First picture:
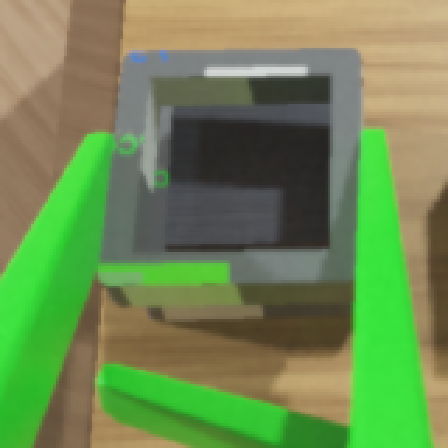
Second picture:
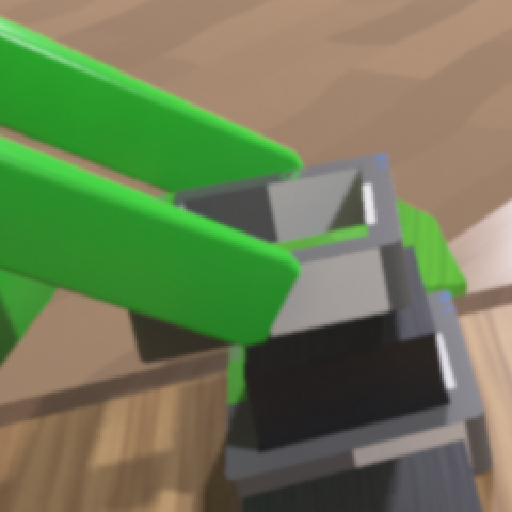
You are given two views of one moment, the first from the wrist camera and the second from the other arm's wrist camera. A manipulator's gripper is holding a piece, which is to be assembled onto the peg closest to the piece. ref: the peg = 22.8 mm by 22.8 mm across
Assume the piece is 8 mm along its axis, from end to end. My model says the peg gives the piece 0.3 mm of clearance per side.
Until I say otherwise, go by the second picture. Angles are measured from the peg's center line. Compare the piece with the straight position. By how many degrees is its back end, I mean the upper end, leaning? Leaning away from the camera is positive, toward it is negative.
+3.9°
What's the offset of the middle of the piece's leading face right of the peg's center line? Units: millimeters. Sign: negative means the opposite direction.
-5.7
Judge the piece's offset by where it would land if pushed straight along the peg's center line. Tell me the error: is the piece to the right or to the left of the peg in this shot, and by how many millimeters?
To the left, 5.7 millimeters
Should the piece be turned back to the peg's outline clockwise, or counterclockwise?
counterclockwise
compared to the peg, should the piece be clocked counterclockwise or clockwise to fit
counterclockwise
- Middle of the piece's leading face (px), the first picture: x=243, y=187
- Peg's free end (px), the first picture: x=254, y=161
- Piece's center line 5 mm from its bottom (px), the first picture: x=239, y=171
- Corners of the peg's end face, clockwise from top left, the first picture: x=172, y=86, x=337, y=83, x=341, y=240, x=164, y=245
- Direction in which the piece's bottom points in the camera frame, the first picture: [0.01, 0.55, 0.83]
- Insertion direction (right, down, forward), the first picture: [-0.05, 0.55, 0.83]
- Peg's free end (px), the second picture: x=335, y=306
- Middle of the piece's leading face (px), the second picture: x=282, y=278
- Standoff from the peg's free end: 5.0 mm
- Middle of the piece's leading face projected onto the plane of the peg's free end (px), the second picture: x=289, y=312
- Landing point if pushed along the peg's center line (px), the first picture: x=245, y=201
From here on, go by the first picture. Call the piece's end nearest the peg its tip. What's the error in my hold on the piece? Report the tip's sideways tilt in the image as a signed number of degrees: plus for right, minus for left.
3.8°
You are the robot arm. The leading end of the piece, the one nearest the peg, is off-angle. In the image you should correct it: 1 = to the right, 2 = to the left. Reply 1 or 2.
2
